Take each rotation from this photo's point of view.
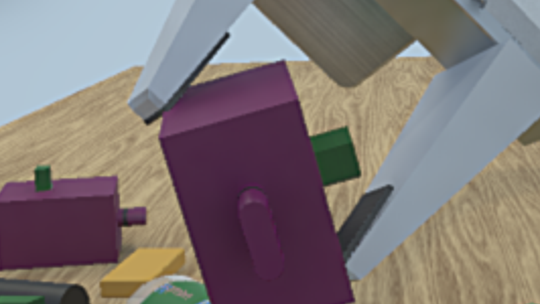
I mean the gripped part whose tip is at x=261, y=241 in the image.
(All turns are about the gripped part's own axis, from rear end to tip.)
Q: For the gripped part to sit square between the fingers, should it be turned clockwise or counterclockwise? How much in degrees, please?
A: counterclockwise, 31°
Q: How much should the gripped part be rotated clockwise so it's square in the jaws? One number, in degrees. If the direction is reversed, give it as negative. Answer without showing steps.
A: -31
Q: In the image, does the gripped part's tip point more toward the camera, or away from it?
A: toward
